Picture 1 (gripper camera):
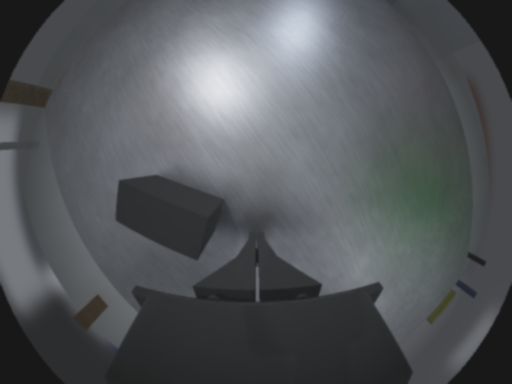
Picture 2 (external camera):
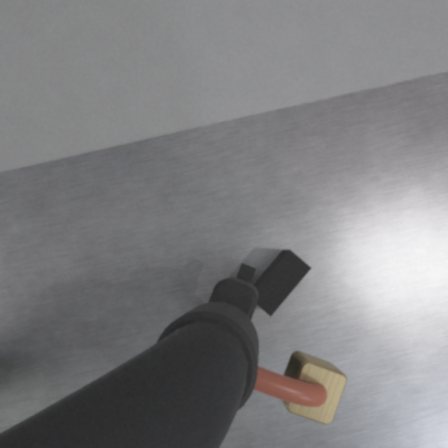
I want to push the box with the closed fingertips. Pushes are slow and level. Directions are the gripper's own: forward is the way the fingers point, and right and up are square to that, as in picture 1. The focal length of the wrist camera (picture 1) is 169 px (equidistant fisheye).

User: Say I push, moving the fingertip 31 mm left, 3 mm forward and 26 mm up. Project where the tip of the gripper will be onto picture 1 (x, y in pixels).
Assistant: (212, 207)

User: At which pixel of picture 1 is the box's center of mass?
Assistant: (171, 209)

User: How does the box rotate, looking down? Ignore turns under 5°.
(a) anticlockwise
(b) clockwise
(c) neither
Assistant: a
